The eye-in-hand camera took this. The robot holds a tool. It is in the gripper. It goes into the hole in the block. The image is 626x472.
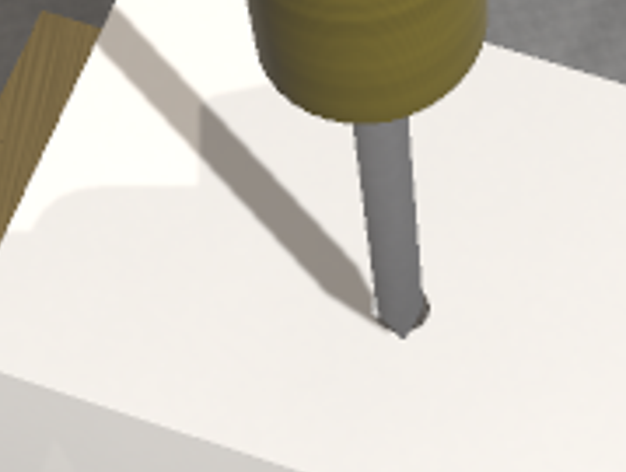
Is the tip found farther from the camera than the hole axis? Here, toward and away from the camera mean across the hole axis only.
no
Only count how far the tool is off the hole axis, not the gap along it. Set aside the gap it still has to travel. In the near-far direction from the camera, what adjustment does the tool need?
Move it farther from the camera.
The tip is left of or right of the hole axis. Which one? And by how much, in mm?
0.5 mm right
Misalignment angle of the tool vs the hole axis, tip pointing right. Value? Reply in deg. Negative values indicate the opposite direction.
8
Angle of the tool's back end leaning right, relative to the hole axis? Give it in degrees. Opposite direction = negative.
-8
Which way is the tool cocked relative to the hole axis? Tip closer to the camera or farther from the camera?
farther
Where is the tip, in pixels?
[403, 336]
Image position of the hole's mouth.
[400, 307]
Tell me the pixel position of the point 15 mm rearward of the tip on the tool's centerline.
[388, 196]
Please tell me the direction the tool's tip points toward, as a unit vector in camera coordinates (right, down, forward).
[0.14, 0.27, 0.95]
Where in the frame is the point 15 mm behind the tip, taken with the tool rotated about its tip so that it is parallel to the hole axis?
[432, 177]
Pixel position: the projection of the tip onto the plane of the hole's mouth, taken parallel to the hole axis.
[401, 348]
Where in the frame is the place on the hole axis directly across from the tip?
[402, 294]
